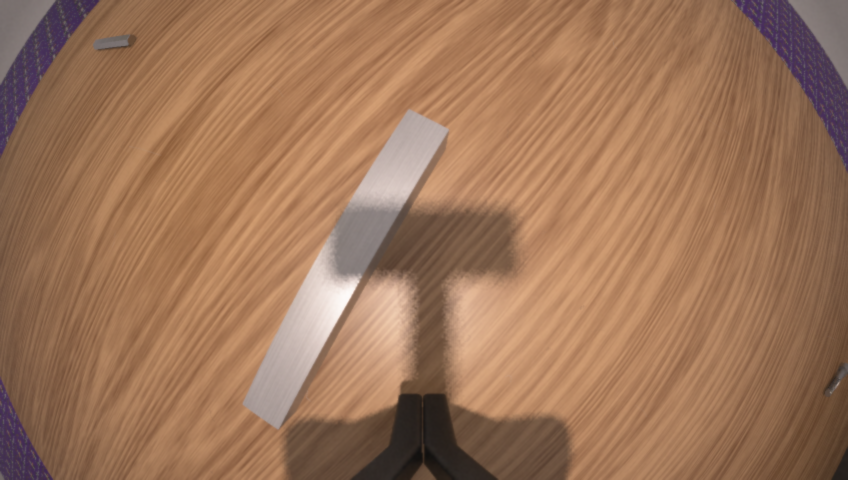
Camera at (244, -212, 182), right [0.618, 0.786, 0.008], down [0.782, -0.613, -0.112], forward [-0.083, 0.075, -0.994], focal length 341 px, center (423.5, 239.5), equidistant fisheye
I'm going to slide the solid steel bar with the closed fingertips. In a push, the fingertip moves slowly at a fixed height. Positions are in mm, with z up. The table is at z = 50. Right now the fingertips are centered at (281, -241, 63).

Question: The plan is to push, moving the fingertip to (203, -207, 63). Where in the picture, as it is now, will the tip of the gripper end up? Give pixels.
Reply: (364, 181)

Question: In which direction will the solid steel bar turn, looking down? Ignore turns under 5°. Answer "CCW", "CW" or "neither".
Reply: CCW

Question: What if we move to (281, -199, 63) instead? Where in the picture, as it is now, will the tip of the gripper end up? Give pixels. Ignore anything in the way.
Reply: (515, 334)

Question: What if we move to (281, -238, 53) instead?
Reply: (428, 392)

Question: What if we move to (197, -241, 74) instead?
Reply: (271, 220)

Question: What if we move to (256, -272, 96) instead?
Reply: (284, 437)
